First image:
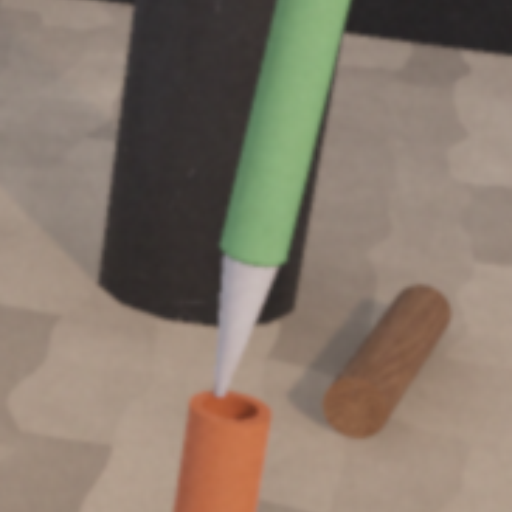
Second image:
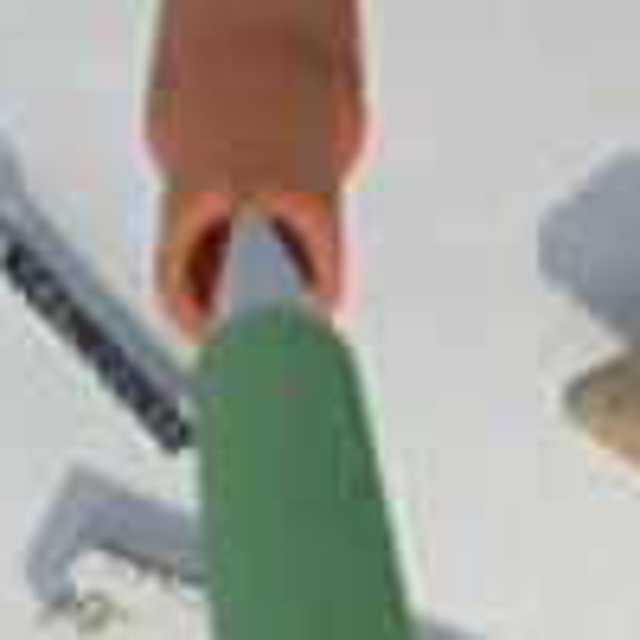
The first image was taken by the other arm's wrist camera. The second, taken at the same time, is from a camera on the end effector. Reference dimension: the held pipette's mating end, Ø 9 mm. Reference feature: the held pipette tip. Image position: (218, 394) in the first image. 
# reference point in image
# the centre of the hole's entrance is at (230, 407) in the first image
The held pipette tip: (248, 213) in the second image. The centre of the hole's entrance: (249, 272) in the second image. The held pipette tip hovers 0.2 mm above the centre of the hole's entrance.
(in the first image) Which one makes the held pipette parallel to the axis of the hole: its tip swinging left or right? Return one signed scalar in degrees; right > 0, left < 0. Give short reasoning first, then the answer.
Tip at (218, 394)
50 mm back along its center line: (285, 116)
If it were straight, that would be at (262, 114)
The difference has a component of 22.8 px right
At about 6.32 px/mm, that's 22.8 / 6.32 = 3.6 mm
Its rear end leans asin(3.6 / 50) = 4° that way, so its tip points left
Answer: 4
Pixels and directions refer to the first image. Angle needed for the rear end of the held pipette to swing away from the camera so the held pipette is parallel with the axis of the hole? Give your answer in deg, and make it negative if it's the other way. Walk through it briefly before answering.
Tip at (218, 394)
50 mm back along its center line: (285, 116)
If it were straight, that would be at (262, 114)
The difference has a component of 2.1 px away from the camera
At about 1.65 px/mm, that's 2.1 / 1.65 = 1.3 mm
Its rear end leans asin(1.3 / 50) = 1° that way, so its tip points towards the camera
Answer: -1
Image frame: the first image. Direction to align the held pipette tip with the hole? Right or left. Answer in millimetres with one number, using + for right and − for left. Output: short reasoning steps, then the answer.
Tip at (218, 394), hole at (230, 407)
Gap along the axis ≈ 0.2 mm
Pushed straight in, it lands at (218, 395)
Its miss has a component of 13.6 px left
Scale that way ≈ 6.02 px/mm
Offset = 13.6 / 6.02 = 2.3 mm
Answer: 2.3
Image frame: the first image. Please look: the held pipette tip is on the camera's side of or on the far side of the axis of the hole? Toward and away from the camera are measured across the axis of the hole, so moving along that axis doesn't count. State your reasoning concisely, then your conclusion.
The first image: tip at (218, 394), hole at (230, 407)
The second image: tip at (248, 213), hole at (249, 272)
Let g be the gap along the axis, d the offset away from the first image's camera, and s the offset to the right in the first image
s ≈ -2.3 mm
In the first image it looks 1.9 mm out along the axis: 0.91 g + 0.41 d = 1.9
In the second image it looks -4.2 mm out along the axis: 0.41 g - 0.82 d + 0.41 s = -4.2
Solving: g = 0.2 mm, d = 4.1 mm
Answer: far side
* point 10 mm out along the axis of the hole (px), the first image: (239, 353)
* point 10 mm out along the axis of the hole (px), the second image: (247, 333)
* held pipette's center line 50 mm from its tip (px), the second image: (304, 583)
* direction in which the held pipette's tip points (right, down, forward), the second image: [-0.02, -0.31, 0.95]
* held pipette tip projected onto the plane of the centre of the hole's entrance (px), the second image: (248, 212)
